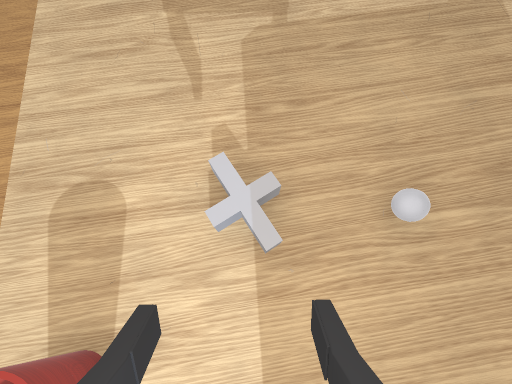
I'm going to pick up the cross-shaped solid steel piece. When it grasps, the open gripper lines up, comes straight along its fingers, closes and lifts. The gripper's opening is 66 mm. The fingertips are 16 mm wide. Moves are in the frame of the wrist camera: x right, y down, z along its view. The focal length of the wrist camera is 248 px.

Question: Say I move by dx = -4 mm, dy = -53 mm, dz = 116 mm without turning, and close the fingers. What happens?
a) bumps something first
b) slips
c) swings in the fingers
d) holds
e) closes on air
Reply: a
